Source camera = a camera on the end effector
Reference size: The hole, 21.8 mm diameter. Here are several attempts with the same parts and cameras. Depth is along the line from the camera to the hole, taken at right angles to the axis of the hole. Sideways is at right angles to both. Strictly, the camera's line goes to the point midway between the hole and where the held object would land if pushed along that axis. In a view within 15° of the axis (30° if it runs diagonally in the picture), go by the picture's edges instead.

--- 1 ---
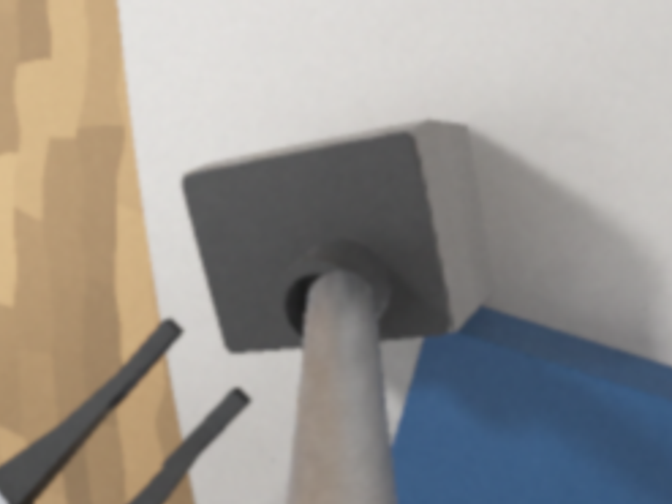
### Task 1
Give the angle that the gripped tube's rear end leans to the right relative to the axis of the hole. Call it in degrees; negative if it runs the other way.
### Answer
18
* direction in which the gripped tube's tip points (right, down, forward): [0.00, -0.26, 0.97]

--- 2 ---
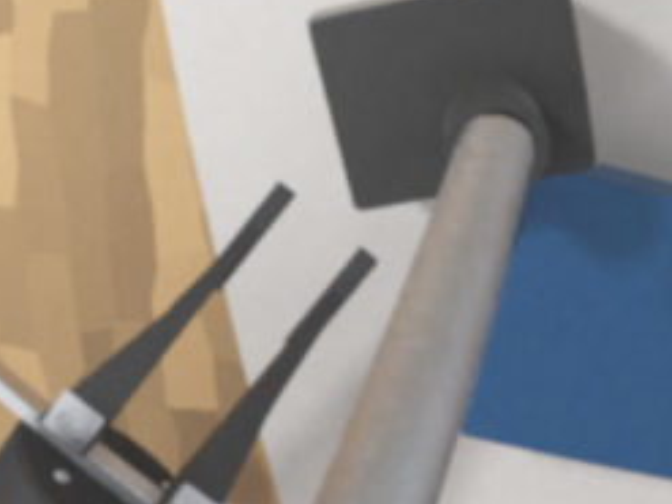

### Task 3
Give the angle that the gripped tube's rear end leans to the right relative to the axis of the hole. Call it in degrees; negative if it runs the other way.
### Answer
-17
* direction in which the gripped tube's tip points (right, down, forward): [0.33, -0.63, 0.71]

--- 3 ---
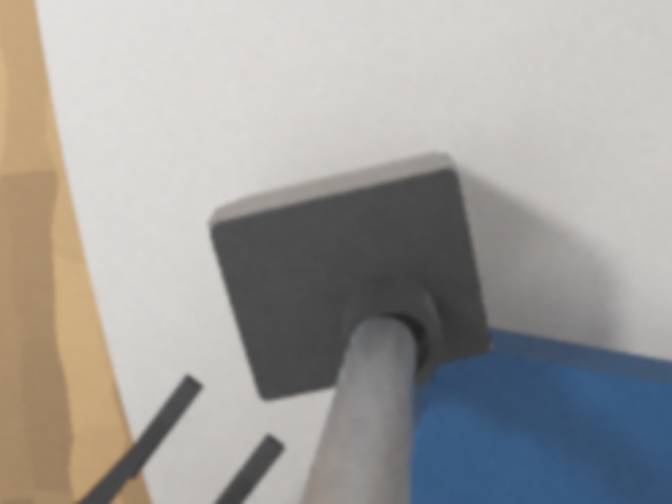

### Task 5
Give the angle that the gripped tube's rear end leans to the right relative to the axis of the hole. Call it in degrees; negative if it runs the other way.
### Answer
-5
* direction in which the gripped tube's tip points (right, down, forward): [0.10, -0.13, 0.99]

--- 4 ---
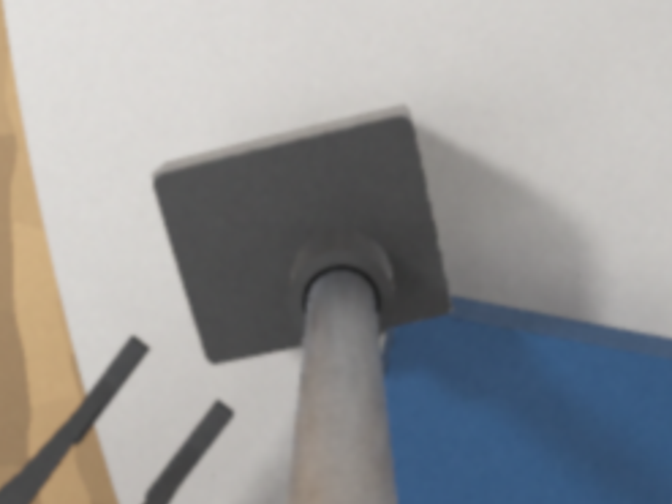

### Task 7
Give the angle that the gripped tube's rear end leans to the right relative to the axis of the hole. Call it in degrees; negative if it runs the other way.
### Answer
0
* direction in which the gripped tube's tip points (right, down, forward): [0.00, -0.26, 0.97]

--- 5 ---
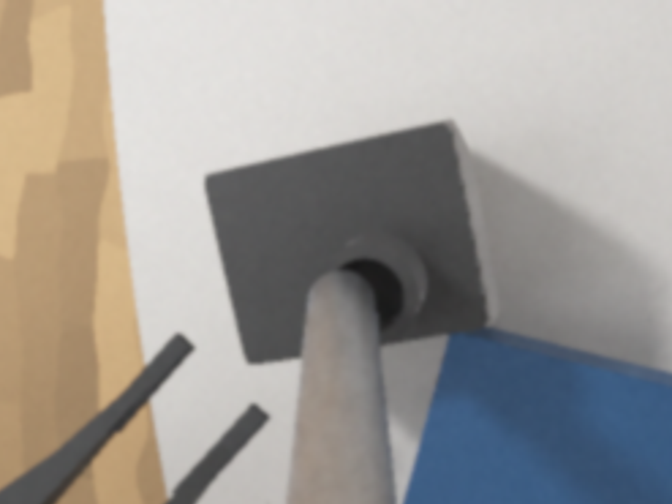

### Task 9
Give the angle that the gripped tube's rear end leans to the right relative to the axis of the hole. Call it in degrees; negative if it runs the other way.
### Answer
12
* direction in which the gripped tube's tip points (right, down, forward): [0.00, -0.26, 0.97]

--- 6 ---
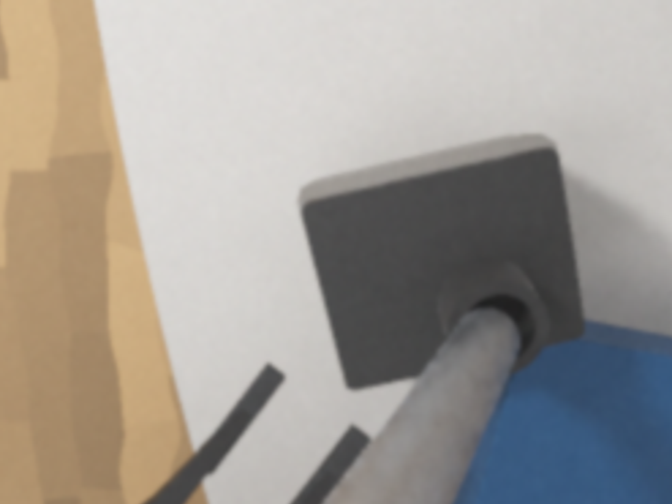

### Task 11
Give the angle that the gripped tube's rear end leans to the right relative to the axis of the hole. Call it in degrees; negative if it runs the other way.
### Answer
-16
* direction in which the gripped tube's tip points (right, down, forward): [0.34, -0.16, 0.93]

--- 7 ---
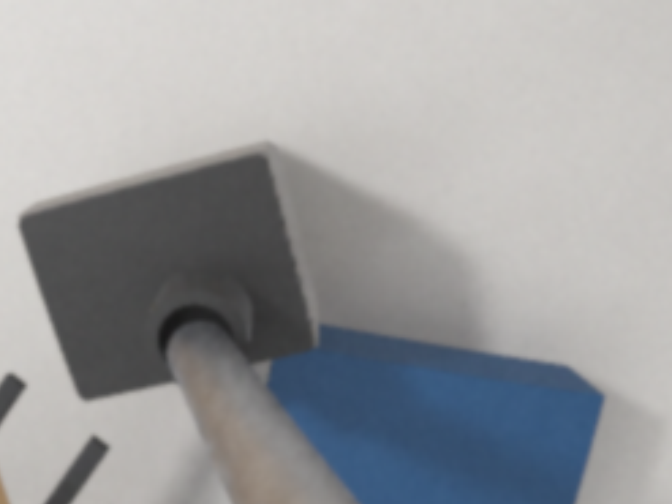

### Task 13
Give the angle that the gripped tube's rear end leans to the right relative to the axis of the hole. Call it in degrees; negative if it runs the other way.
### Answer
13
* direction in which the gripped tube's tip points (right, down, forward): [-0.34, -0.13, 0.93]

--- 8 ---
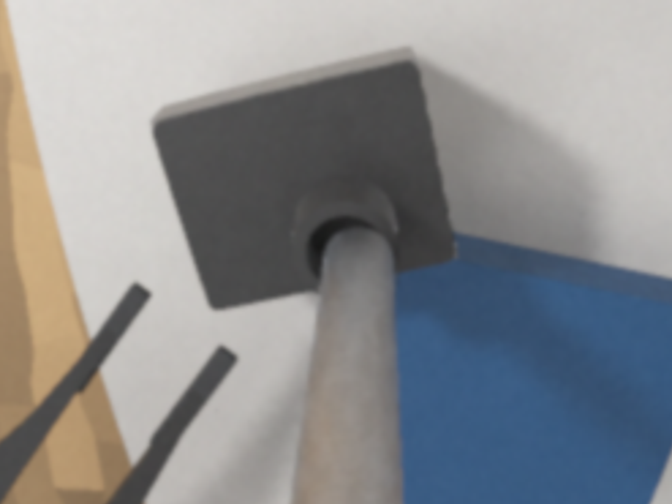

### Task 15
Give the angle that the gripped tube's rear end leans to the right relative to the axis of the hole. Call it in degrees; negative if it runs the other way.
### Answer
-2
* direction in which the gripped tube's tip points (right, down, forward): [0.04, -0.37, 0.93]
